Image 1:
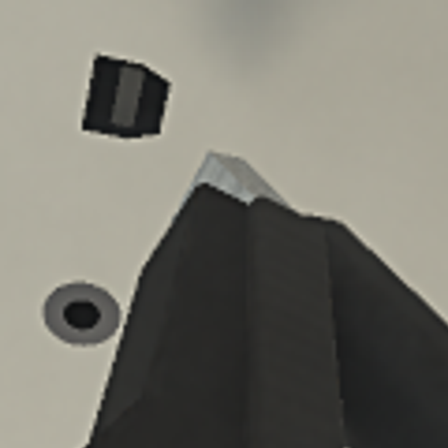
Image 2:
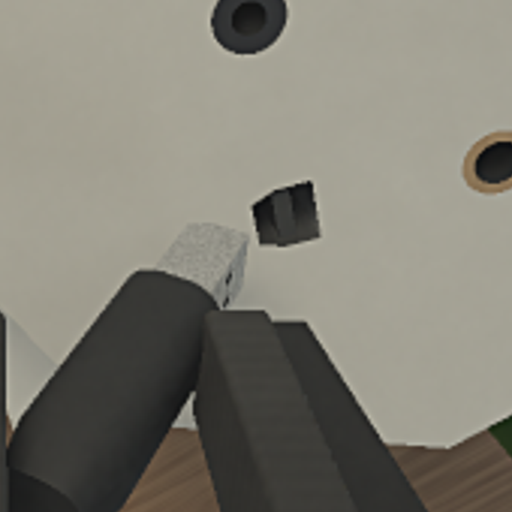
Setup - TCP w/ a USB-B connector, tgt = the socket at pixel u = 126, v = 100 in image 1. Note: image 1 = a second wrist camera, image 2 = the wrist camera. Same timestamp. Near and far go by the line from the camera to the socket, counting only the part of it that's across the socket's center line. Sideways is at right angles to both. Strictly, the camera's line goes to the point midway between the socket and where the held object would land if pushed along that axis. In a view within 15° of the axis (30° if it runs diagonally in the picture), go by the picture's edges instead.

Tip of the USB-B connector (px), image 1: [216, 191]
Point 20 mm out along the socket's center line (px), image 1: [101, 205]
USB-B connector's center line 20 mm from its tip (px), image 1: [341, 324]
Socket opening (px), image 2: [285, 217]
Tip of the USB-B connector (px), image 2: [215, 251]
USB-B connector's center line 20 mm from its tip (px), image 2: [141, 359]
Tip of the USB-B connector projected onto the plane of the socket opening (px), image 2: [201, 216]
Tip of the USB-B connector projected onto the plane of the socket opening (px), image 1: [219, 149]
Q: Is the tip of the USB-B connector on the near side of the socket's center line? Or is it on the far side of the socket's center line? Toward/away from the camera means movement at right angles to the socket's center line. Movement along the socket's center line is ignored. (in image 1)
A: Far side
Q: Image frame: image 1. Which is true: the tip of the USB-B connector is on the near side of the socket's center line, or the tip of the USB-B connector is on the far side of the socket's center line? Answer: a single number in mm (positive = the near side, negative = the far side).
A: -3.8
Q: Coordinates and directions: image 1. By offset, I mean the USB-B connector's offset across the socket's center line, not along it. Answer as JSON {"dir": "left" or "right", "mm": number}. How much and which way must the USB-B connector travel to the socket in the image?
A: {"dir": "left", "mm": 9.7}
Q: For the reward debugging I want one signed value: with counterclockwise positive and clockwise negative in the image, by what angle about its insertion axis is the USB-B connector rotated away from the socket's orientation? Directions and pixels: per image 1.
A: -17°
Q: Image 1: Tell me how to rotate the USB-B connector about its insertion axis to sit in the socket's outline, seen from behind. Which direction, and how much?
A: Counterclockwise, 17 degrees
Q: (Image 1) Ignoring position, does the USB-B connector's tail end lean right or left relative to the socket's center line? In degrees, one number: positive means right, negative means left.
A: 33
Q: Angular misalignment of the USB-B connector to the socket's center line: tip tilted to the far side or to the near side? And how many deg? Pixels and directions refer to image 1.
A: Near side, 3°
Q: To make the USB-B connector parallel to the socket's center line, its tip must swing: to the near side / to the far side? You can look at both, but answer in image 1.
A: Far side
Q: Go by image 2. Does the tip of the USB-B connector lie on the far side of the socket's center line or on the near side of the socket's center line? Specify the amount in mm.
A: Near side, 5.1 mm
